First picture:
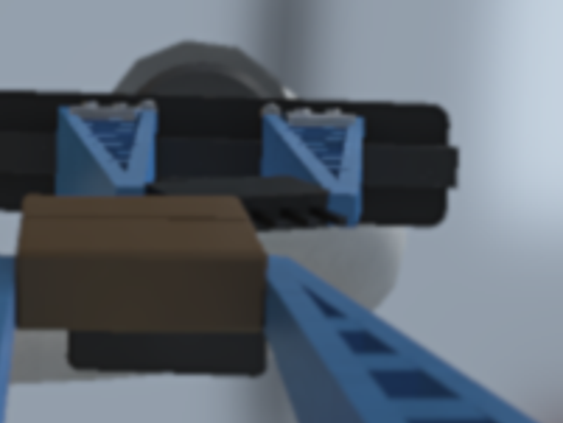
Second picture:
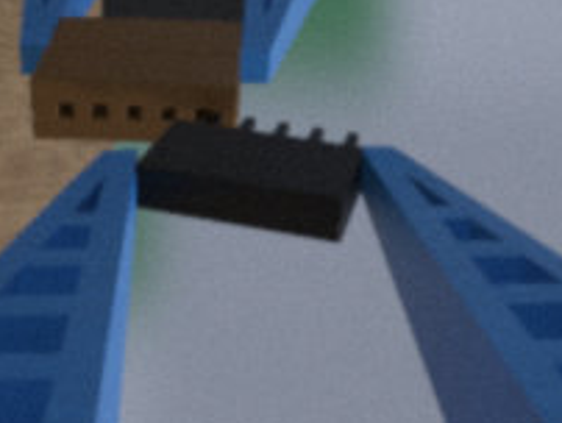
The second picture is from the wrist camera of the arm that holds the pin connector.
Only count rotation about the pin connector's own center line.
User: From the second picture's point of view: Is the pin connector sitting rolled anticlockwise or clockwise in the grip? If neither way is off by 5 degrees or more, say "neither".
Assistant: neither
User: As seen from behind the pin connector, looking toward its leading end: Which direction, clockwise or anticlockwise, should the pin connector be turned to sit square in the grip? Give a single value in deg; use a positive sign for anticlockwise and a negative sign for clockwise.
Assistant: 2
